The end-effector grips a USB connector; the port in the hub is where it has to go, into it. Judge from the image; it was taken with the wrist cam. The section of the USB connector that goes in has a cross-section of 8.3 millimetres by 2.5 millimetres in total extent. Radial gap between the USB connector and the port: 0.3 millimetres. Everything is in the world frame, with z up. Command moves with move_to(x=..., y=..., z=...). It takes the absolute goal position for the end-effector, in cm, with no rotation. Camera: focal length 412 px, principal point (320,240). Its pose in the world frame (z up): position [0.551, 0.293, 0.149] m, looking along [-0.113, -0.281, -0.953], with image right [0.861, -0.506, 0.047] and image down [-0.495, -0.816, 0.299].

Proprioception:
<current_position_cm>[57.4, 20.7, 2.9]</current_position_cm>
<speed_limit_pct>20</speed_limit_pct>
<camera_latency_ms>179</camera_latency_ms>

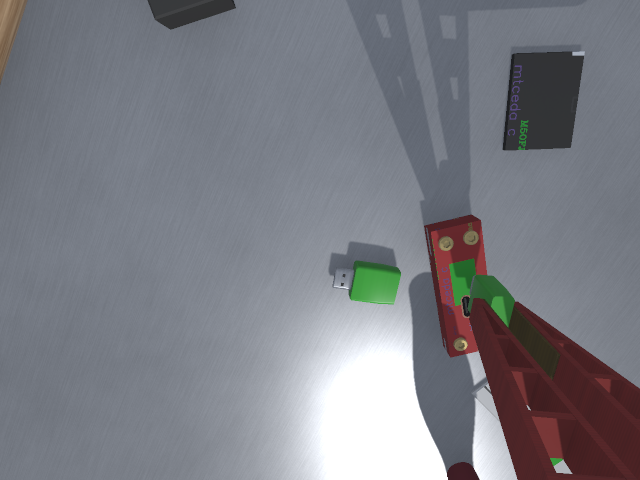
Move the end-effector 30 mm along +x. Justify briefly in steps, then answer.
Now at [57.4, 20.7, 2.9]
Move by [3.0, 0.0, 0.0]
x: 57.4 + 3.0 = 60.4
y: 20.7 + 0.0 = 20.7
z: 2.9 + 0.0 = 2.9
Final answer: move_to(x=60.4, y=20.7, z=2.9)
